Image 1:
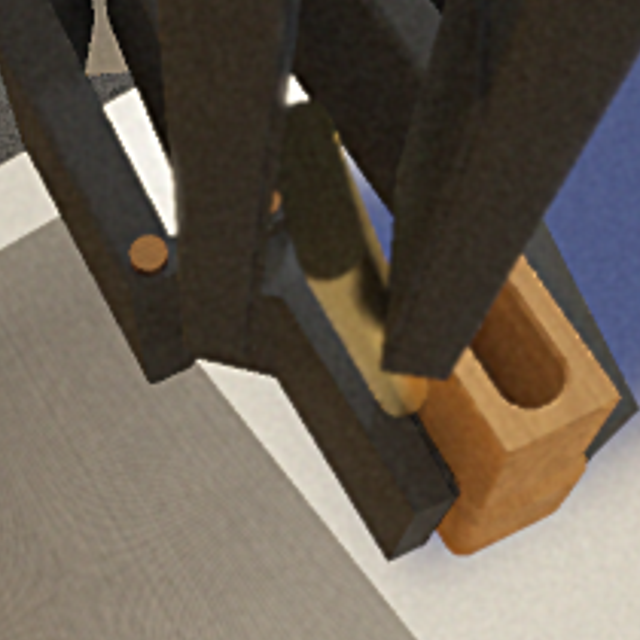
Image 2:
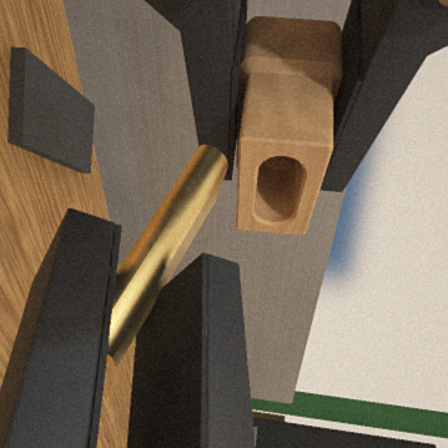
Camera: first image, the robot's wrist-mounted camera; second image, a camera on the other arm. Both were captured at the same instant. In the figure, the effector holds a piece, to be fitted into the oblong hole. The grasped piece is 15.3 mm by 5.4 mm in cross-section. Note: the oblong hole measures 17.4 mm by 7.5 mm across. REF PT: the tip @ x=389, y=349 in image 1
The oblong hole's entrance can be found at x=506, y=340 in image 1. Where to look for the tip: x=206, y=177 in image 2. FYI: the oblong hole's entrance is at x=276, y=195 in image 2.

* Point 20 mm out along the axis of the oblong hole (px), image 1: x=558, y=212
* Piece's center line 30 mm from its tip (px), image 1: x=324, y=211
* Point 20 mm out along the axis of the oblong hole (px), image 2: x=269, y=297
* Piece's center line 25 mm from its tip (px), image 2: x=128, y=303
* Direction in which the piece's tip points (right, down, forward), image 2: [0.43, -0.83, 0.35]
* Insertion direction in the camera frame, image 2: [0.11, -0.91, 0.41]
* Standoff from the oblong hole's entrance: 1 mm
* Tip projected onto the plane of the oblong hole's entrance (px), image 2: x=207, y=171
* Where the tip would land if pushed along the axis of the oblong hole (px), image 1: x=388, y=357

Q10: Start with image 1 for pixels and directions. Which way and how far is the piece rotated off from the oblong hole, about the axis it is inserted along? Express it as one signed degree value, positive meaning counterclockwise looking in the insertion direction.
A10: -14°

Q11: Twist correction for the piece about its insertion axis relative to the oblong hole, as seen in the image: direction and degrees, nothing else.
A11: counterclockwise 14°

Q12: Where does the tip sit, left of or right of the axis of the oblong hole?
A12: Left

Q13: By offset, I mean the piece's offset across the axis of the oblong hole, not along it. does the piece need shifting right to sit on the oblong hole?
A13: yes

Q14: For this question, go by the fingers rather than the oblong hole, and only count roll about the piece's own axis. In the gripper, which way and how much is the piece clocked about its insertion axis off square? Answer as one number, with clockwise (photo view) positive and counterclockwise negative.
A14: -23°

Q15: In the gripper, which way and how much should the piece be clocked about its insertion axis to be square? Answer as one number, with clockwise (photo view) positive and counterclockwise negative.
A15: 23°

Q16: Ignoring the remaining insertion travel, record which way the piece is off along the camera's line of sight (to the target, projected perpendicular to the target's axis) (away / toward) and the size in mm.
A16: Toward, 5 mm

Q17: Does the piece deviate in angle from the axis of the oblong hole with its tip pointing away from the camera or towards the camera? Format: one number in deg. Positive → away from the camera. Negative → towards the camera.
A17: 14

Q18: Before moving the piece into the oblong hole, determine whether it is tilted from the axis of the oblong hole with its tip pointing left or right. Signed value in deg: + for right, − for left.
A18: 13

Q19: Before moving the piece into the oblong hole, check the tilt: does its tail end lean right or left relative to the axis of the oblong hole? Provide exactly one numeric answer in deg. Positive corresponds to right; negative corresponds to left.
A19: -13

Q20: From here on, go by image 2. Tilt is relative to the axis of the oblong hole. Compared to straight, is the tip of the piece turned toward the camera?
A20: Yes
